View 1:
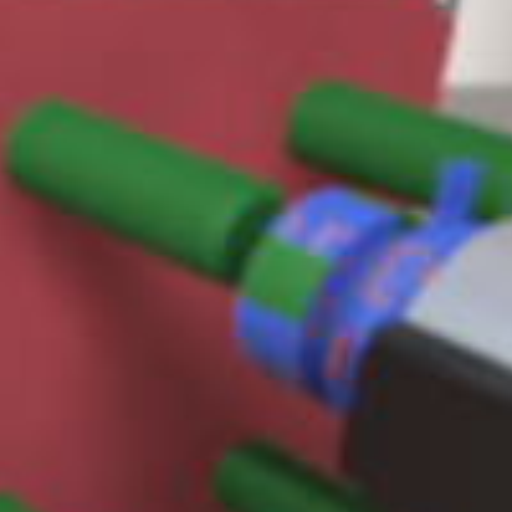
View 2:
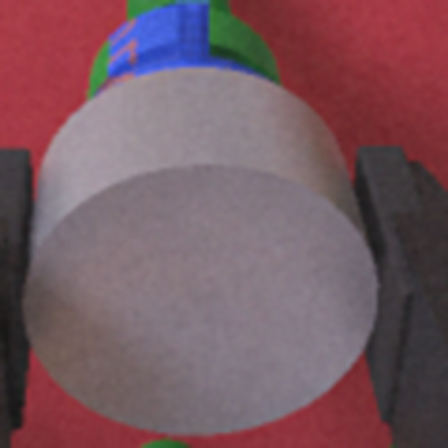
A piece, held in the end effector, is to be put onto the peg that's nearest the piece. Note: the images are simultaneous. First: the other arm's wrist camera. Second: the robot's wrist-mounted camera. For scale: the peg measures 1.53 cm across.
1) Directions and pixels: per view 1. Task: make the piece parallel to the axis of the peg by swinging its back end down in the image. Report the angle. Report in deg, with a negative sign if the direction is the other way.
0
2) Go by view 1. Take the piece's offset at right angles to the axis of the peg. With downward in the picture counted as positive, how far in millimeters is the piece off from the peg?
+2.6 mm
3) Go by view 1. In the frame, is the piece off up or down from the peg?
down
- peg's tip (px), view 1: (255,239)
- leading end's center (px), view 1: (309,285)
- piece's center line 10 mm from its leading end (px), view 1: (369,312)
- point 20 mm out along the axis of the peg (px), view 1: (373,290)
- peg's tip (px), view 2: (180,38)
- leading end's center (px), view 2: (184,90)
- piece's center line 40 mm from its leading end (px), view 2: (198,272)
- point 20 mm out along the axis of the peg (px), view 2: (186,109)
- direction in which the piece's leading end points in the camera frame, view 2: [-0.04, -0.36, 0.93]
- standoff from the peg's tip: 10.0 mm
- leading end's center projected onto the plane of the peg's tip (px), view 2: (182,56)
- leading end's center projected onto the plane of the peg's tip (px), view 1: (252,260)
